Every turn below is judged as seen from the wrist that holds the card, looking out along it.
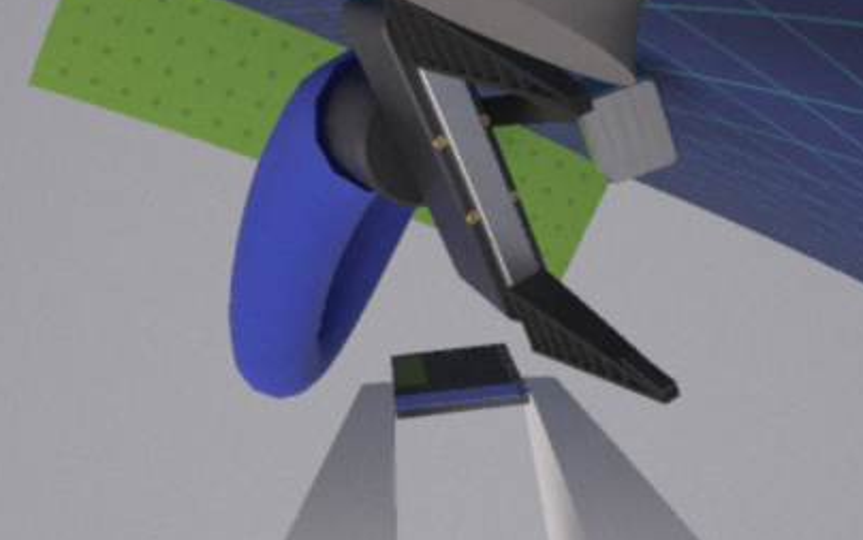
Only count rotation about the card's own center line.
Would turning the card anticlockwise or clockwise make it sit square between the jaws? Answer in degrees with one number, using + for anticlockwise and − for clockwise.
-4
